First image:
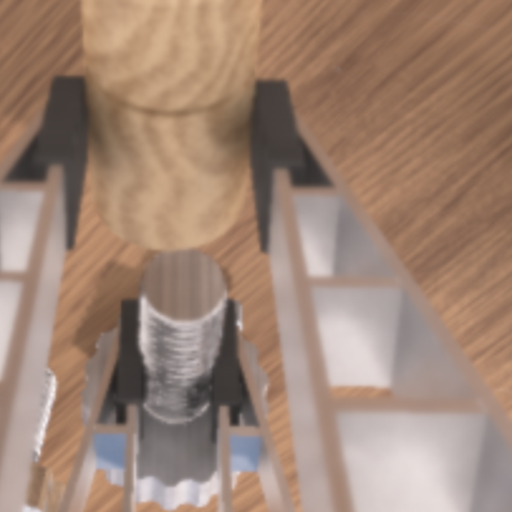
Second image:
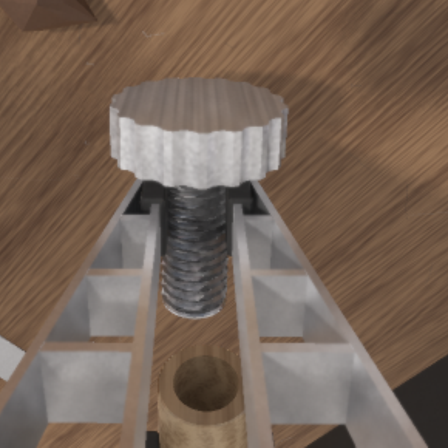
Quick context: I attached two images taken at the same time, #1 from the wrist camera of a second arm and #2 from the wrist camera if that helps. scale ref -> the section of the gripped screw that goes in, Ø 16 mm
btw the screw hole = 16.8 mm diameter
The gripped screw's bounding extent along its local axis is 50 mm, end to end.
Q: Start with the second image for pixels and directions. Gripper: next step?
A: Tilt the gripped screw's tail end 6° to the near side, pivoting on its tip. Shift the gripped screw 3.0 mm right and 1.1 mm to the near side. Then guide it straight in.

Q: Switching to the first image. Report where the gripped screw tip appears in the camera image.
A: (183, 283)

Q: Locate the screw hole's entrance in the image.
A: (168, 189)

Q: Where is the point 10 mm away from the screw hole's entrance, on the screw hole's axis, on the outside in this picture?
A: (167, 230)

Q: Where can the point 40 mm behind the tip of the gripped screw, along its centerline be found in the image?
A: (175, 389)

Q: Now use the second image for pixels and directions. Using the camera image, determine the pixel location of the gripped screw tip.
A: (194, 298)

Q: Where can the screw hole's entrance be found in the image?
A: (205, 382)

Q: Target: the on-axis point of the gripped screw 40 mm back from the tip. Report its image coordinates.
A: (197, 144)

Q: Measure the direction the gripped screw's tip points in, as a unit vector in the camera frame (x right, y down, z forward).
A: [-0.02, 0.96, 0.27]

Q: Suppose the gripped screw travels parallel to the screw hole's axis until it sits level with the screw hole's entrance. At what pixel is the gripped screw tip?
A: (194, 378)

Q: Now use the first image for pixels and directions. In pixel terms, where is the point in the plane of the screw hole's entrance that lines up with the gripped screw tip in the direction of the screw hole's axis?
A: (186, 184)

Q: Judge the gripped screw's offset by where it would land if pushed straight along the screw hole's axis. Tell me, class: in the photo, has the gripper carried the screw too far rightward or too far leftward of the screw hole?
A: It has carried it too far rightward.

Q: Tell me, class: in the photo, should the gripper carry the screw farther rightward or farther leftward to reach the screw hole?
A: It should carry it farther leftward.

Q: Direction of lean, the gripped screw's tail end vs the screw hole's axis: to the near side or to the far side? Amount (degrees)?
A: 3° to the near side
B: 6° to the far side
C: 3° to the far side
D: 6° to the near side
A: B

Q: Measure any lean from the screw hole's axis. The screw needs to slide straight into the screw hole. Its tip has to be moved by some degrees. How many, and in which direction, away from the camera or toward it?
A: 6 degrees, away from the camera.
